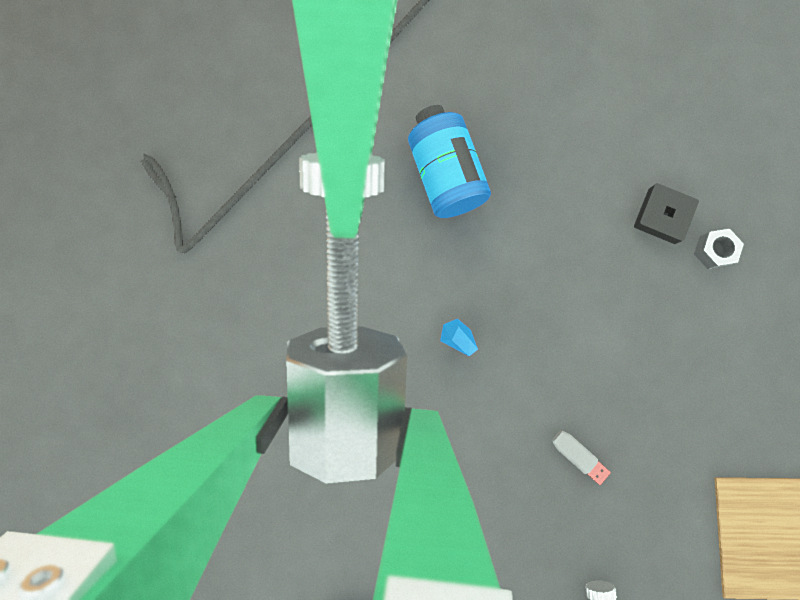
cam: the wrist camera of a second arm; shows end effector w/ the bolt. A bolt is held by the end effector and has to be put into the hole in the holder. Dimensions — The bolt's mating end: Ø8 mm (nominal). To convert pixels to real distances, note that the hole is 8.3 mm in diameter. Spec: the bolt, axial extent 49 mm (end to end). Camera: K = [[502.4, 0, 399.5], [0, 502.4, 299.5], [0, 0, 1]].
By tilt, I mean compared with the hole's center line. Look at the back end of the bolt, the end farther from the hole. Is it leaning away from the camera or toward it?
Toward it
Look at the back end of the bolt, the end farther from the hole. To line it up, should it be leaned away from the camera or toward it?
Away
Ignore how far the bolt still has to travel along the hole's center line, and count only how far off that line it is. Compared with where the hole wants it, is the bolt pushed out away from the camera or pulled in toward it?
Pulled in
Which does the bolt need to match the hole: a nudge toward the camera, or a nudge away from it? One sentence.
It needs a nudge away from the camera.
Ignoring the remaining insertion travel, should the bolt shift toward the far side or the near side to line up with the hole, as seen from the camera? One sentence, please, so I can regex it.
It should shift toward the far side.
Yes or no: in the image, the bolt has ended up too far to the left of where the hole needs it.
No
